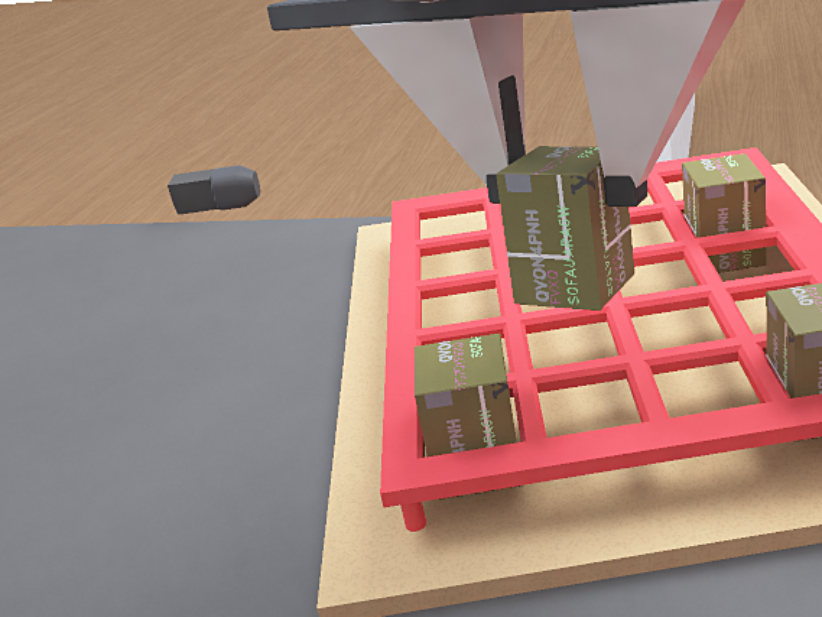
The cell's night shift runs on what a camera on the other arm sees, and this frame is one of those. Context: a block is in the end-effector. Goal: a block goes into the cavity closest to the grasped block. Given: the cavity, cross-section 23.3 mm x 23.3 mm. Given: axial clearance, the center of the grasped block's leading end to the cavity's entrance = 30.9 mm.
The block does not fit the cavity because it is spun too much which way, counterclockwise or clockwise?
clockwise
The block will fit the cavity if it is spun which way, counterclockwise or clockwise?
counterclockwise
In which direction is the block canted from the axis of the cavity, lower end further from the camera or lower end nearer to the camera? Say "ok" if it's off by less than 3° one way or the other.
nearer
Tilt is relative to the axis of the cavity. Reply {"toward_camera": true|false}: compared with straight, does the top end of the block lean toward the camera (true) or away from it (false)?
{"toward_camera": false}
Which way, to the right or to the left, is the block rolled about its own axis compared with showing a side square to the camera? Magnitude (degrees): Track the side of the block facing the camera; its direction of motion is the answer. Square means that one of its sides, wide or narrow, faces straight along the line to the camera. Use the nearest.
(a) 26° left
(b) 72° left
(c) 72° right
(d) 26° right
a
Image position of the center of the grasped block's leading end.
[575, 289]
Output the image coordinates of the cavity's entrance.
[587, 398]
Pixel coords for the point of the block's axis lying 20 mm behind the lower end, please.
[566, 207]
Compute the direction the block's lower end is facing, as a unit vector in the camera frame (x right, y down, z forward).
[0.12, 0.93, 0.36]
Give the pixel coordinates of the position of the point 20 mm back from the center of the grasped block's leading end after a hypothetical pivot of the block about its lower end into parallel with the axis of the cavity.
[567, 211]
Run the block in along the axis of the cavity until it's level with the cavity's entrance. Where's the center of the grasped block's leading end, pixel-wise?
[587, 398]
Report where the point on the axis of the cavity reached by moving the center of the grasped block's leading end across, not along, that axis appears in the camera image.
[575, 289]
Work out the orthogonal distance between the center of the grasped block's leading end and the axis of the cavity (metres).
0.0001
